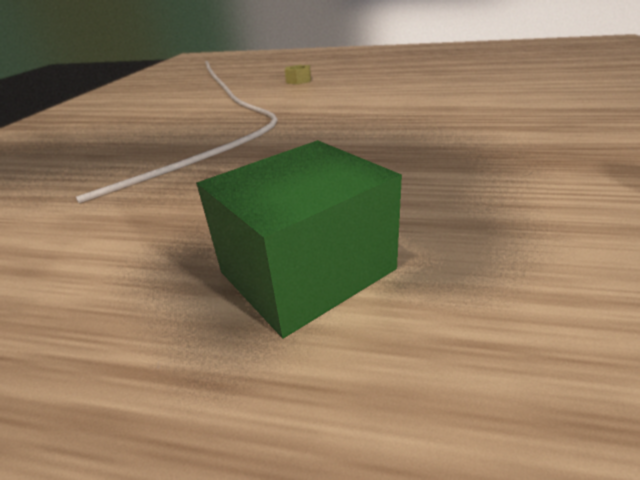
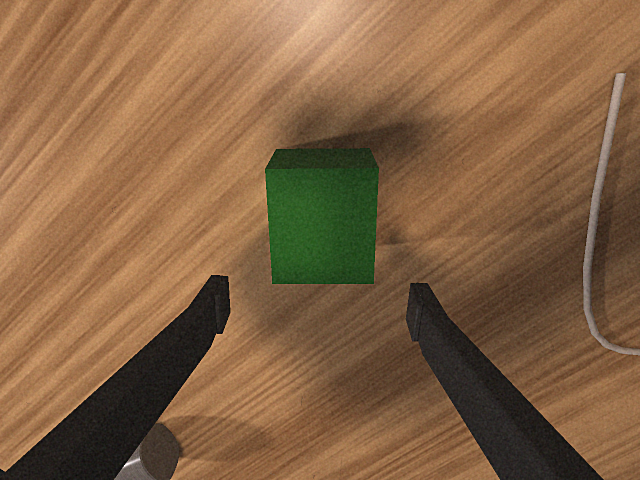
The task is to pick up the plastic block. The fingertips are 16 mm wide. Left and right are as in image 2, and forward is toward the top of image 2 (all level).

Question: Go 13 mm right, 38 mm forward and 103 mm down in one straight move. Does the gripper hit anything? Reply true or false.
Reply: true
